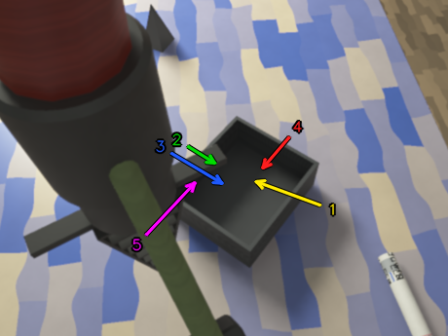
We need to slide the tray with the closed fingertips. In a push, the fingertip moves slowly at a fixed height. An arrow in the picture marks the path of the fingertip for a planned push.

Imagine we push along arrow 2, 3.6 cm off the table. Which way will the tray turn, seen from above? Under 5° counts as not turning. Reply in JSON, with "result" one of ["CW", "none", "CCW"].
{"result": "none"}
